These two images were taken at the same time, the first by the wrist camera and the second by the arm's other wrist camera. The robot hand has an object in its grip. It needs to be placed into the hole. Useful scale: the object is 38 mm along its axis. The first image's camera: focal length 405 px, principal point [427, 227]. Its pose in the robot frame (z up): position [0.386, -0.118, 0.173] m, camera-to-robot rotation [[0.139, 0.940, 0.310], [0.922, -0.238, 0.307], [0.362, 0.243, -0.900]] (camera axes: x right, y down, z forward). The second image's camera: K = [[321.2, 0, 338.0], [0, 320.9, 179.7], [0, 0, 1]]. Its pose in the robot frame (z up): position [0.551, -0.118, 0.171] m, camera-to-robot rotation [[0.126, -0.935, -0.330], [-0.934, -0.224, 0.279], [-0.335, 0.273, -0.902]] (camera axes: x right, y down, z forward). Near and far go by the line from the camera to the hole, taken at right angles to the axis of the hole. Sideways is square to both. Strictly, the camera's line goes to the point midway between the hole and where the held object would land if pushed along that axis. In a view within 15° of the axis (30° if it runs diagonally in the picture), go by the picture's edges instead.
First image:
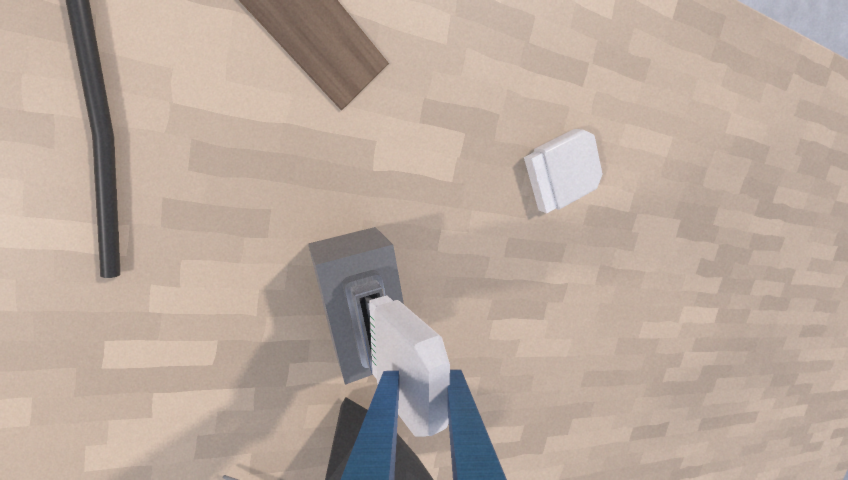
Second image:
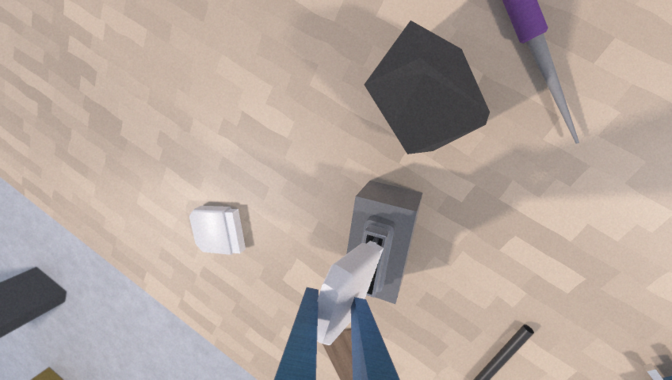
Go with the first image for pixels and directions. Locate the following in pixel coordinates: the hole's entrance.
[377, 332]
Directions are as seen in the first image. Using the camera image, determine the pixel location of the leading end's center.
[379, 335]
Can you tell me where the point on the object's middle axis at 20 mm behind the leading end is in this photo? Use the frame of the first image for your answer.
[407, 365]
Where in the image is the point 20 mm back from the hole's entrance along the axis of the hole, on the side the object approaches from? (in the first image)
[392, 361]
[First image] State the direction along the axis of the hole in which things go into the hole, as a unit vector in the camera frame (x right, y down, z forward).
[-0.36, -0.24, 0.90]
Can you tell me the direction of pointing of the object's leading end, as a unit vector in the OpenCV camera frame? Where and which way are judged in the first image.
[-0.54, -0.27, 0.80]
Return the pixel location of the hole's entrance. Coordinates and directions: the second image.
[369, 265]
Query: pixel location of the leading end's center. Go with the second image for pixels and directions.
[367, 272]
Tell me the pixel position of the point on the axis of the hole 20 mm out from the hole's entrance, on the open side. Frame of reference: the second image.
[357, 290]
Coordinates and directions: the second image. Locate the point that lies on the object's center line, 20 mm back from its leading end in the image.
[346, 291]
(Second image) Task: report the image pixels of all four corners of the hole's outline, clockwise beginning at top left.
[366, 234], [382, 238], [371, 295], [357, 290]
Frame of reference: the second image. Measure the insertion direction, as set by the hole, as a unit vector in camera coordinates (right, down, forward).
[0.34, -0.27, 0.90]
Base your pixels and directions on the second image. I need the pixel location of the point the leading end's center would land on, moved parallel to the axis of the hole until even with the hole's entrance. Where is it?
[369, 267]
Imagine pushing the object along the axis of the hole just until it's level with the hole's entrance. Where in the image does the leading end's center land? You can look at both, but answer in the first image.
[376, 329]
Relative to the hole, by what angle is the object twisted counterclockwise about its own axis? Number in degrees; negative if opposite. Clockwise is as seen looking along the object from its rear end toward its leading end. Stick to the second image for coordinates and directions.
-7
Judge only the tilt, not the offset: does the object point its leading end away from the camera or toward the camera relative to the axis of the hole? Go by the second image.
away
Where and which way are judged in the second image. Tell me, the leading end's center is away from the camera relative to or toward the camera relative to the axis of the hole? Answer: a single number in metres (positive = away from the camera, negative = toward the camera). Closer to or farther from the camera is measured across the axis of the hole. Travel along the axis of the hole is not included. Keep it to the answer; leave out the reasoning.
0.0011
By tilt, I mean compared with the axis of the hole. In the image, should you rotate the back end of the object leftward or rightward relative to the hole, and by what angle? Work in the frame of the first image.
Leftward, 9°
